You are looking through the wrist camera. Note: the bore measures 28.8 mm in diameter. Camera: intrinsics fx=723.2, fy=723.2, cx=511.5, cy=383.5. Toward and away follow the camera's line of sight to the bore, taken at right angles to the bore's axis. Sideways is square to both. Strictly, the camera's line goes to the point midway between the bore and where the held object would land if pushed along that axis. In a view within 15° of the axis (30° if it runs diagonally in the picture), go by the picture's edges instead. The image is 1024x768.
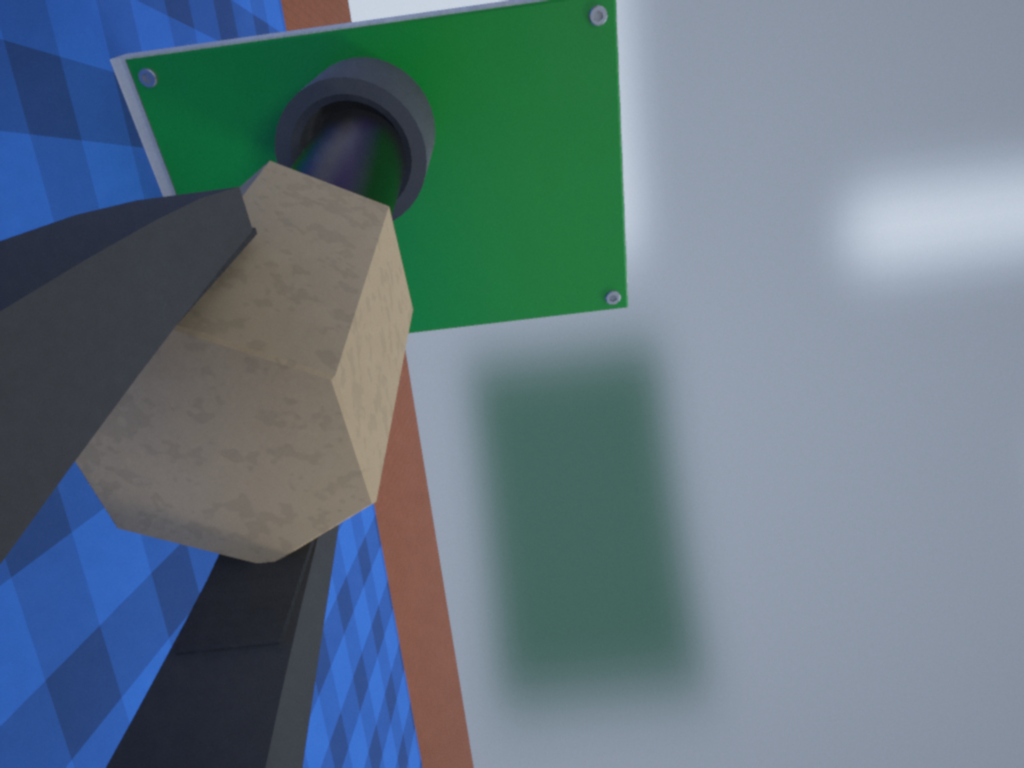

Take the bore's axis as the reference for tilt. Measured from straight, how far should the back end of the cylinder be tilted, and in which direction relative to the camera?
3°, toward the camera
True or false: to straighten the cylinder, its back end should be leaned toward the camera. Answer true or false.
true
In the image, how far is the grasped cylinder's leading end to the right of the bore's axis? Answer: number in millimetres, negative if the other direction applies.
1.7
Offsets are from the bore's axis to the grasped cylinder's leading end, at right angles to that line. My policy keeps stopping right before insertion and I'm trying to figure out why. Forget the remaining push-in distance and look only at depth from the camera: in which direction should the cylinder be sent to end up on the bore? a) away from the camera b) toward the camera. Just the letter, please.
a
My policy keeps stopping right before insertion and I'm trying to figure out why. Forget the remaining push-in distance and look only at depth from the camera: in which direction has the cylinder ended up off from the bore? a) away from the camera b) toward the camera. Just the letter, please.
b
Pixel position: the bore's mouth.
(351, 157)
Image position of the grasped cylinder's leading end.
(360, 155)
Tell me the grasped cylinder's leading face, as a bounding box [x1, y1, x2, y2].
[321, 115, 399, 192]
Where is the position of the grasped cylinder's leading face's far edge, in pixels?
(341, 185)
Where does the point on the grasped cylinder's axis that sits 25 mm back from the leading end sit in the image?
(344, 188)
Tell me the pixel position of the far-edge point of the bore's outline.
(326, 199)
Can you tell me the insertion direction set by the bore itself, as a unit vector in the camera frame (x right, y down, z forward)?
[-0.02, -0.54, 0.84]
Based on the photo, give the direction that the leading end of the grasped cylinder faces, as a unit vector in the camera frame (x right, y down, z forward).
[-0.02, -0.58, 0.81]
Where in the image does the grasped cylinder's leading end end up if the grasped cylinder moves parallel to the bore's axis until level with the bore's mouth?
(362, 152)
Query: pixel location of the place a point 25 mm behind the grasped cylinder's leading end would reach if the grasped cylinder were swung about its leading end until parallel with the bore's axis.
(344, 183)
